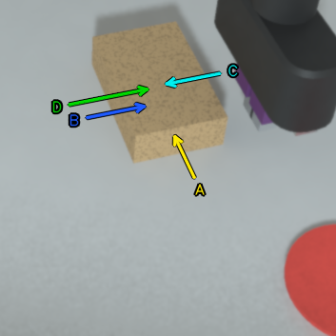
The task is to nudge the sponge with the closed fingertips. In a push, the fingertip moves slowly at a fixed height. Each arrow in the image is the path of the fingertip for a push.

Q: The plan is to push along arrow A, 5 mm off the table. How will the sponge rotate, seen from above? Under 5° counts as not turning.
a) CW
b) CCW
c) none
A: c
